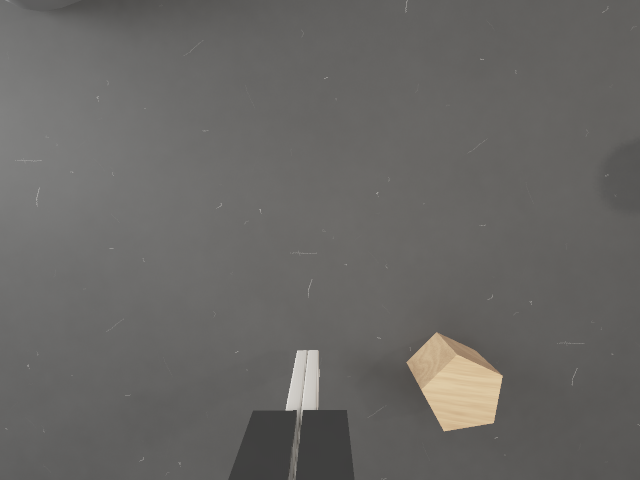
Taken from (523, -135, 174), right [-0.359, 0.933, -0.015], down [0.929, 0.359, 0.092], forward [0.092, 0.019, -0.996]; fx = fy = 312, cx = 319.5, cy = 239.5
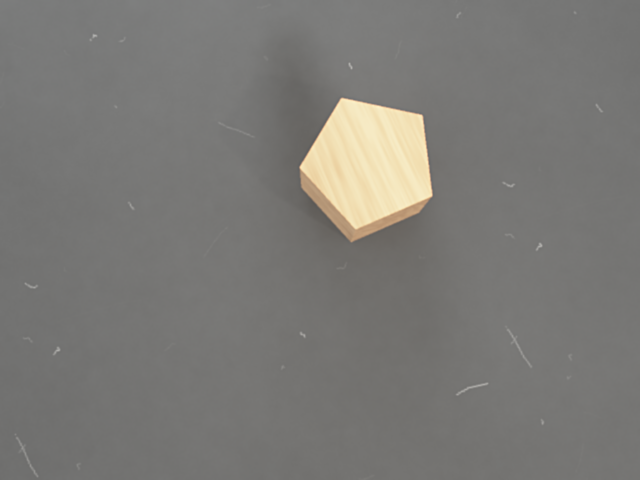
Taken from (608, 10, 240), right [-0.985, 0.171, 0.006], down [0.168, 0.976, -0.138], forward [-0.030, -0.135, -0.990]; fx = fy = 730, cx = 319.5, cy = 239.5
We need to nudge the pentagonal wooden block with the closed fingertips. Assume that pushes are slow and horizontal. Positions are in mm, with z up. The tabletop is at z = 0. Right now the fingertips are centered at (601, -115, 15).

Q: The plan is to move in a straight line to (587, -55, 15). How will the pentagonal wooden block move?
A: It slides along with almost no turn.
